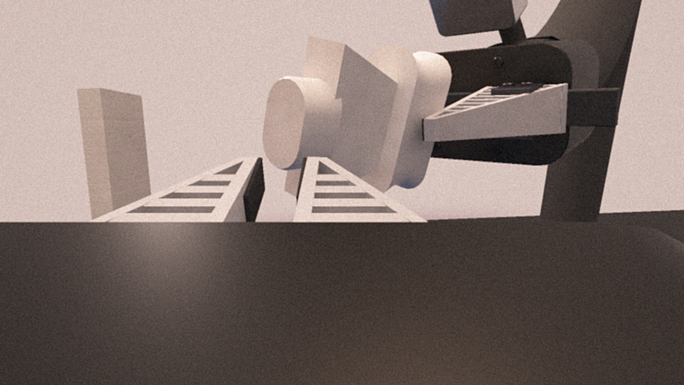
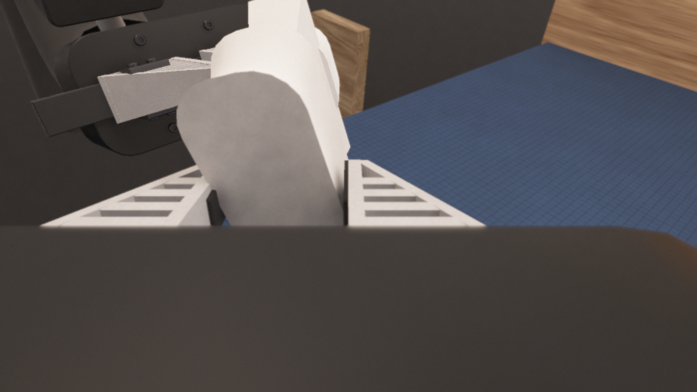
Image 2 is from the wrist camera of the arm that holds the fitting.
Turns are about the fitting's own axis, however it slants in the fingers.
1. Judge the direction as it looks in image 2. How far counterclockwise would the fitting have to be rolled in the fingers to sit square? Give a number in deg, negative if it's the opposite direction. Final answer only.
-14

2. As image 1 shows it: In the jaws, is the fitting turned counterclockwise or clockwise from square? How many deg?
clockwise, 14 degrees

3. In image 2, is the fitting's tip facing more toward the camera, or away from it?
away

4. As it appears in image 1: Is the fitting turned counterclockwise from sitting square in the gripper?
no

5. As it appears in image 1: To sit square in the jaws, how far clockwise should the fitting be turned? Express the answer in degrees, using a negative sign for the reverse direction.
-14
